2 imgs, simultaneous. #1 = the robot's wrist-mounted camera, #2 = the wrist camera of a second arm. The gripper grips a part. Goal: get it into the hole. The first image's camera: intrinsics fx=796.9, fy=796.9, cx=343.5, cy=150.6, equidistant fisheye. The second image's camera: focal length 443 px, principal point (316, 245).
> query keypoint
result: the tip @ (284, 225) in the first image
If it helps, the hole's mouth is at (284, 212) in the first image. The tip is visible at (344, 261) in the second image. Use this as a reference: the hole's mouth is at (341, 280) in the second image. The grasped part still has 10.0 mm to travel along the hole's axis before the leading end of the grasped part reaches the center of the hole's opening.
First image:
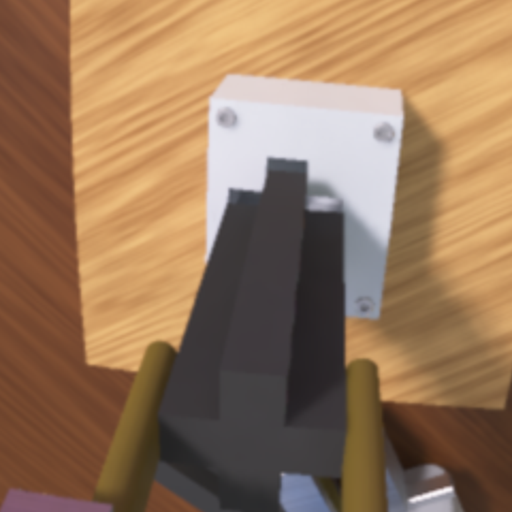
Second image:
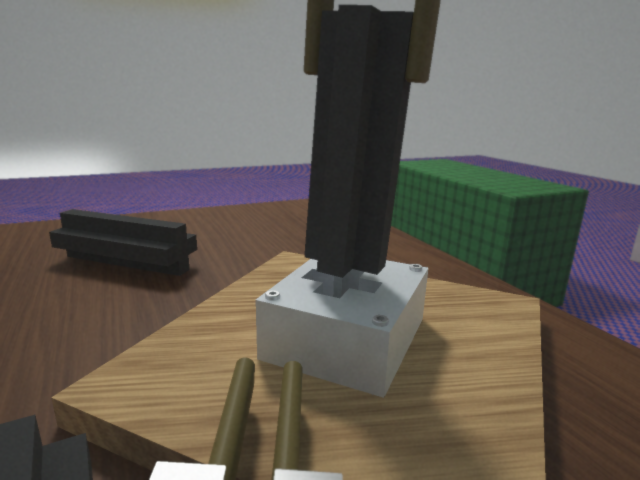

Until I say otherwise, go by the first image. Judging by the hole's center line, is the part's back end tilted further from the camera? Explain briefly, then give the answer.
If it were straight, the part would be seen about 26° from end-on
It's seen about 25° from end-on
Its back end leans 26 - 25 = 1° nearer to the camera, so its tip points further from the camera
=> No
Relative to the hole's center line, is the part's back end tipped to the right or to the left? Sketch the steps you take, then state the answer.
Tip at (284, 225)
50 mm back along its center line: (271, 305)
If it were straight, that would be at (261, 307)
The difference has a component of 9.2 px to the right
At about 3.84 px/mm, that's 9.2 / 3.84 = 2.4 mm
Its back end leans asin(2.4 / 50) = 3° that way, so its tip points to the left
=> Right
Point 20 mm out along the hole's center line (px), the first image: (276, 239)
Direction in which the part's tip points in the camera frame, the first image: [0.00, -0.33, 0.94]
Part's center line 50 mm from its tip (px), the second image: (355, 157)
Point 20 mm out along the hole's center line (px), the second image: (343, 241)
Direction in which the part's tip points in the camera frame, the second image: [-0.08, 0.94, 0.34]
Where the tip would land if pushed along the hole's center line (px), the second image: (343, 280)
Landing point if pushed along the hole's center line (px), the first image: (287, 212)
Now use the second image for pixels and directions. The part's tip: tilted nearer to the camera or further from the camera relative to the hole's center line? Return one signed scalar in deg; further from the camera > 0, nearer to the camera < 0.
0
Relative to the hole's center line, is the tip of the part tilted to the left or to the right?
Left
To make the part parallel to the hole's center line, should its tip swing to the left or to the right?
Right
